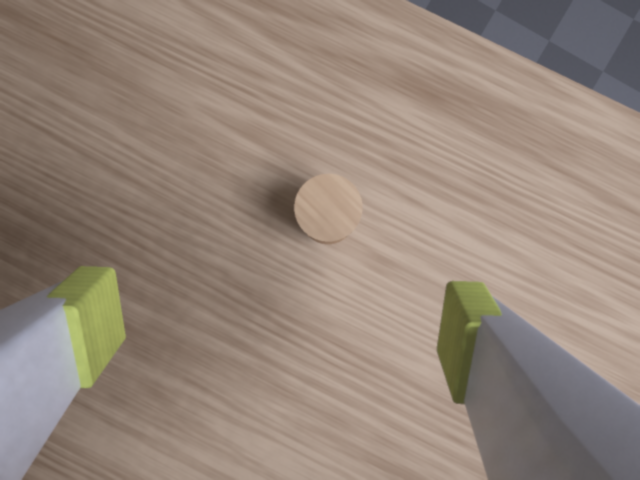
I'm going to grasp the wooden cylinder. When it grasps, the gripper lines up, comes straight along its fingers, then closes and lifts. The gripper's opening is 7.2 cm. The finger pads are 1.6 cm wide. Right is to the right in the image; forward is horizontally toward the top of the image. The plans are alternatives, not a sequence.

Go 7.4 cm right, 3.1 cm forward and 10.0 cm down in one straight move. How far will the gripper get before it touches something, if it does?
About 8.8 cm

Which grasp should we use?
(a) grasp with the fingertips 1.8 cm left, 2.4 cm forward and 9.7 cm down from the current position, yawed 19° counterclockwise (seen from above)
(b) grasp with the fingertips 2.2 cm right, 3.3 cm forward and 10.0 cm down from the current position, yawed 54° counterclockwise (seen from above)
(b)

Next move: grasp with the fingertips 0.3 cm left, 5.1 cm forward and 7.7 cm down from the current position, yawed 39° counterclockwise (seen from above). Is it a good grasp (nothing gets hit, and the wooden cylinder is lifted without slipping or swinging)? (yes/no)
no

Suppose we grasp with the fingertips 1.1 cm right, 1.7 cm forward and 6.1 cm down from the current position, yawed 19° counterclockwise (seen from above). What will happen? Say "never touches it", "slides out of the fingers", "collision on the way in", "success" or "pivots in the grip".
never touches it

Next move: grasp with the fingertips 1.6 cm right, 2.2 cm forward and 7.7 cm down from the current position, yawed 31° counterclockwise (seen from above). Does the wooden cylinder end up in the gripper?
Yes

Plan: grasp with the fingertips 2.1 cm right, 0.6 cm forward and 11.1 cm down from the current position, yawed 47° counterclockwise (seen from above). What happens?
The fingers miss it, and close on air.

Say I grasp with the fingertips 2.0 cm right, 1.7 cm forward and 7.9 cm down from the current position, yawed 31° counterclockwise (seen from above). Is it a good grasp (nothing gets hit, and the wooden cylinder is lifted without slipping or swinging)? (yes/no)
no

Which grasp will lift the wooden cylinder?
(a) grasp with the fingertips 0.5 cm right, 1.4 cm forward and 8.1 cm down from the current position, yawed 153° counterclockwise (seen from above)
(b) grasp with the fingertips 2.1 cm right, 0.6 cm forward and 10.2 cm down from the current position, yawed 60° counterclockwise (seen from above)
(a)

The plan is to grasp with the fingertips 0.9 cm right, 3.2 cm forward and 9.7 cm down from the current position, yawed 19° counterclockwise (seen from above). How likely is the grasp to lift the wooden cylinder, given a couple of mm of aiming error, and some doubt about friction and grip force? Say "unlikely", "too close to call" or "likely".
likely

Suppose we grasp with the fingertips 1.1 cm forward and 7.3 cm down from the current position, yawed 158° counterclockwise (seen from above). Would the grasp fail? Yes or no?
Yes
